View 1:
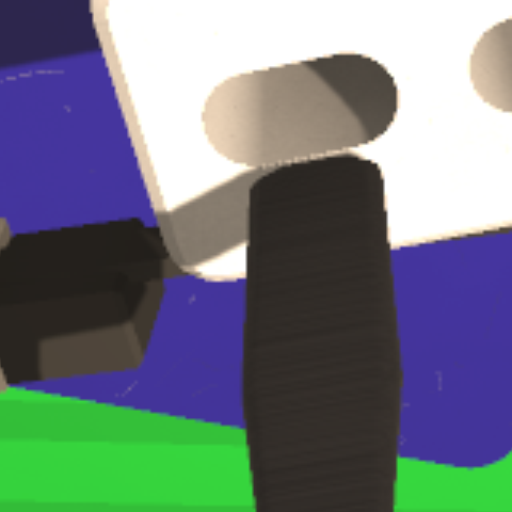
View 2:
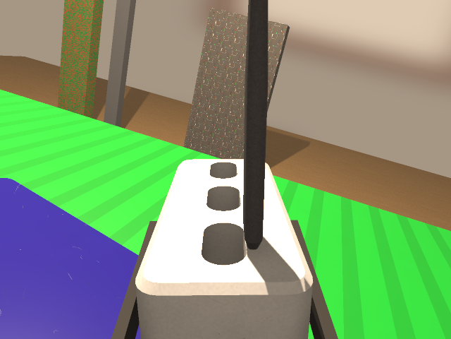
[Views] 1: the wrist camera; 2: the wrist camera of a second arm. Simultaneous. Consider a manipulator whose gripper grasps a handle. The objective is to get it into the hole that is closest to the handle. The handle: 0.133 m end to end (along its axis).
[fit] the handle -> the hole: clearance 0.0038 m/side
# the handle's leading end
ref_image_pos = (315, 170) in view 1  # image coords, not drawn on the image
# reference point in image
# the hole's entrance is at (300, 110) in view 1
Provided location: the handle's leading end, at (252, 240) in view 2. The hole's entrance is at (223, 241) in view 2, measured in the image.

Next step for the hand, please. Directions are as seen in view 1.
Shift the handle 0.008 m toward the viewer. Then guide it straight in.
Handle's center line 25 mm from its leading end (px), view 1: (318, 277)
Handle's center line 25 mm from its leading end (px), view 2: (253, 159)
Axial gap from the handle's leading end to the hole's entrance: 0.000 m
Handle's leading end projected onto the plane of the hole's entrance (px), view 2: (252, 241)
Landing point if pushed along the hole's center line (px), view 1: (315, 169)
